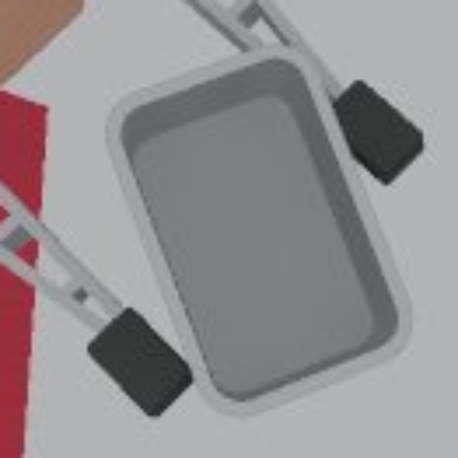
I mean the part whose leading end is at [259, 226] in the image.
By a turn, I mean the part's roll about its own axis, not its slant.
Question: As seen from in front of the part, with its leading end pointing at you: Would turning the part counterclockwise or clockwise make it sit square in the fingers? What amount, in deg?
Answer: counterclockwise, 24°
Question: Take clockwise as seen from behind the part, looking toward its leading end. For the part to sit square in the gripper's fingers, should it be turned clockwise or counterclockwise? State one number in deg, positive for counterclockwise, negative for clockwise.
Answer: -24
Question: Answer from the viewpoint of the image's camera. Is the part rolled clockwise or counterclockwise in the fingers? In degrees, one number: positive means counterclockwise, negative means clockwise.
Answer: -24
